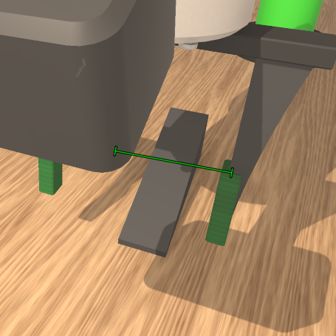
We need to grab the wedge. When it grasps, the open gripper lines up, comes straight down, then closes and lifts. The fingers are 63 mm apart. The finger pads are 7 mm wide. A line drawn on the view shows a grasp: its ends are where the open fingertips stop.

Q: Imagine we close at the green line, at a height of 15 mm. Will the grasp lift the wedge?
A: Yes.
